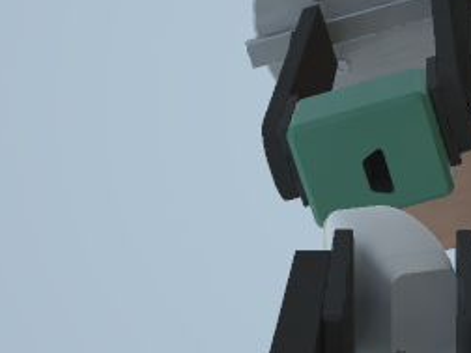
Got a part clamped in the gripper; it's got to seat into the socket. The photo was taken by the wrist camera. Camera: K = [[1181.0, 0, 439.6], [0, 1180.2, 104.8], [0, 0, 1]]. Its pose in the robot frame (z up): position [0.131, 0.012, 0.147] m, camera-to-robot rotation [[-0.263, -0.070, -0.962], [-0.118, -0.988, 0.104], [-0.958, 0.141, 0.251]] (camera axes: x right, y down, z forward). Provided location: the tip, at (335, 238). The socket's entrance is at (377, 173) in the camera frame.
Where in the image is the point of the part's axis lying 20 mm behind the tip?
(379, 283)
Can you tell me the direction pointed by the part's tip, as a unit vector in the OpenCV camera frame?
[-0.37, -0.19, 0.91]
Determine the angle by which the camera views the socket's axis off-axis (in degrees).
20
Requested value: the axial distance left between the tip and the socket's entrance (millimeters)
62.5
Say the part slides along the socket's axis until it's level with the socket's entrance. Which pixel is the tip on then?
(354, 112)
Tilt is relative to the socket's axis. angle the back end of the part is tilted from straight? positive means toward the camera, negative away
+7°
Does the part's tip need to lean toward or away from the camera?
It needs to lean toward the camera.
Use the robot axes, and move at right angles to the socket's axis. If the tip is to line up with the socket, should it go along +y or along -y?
-y
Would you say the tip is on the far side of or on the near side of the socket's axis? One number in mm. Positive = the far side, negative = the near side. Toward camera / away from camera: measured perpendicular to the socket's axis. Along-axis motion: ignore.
-12.2
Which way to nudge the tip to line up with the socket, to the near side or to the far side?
Far side
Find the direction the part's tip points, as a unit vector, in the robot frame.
[-0.77, 0.33, 0.55]
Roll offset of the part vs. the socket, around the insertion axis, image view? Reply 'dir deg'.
cw 17
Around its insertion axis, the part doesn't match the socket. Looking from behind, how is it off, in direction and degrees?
Clockwise by 17°
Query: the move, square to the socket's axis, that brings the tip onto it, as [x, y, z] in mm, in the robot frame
[-5.6, -12.2, -1.5]
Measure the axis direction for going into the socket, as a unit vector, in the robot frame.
[-0.89, 0.39, 0.22]
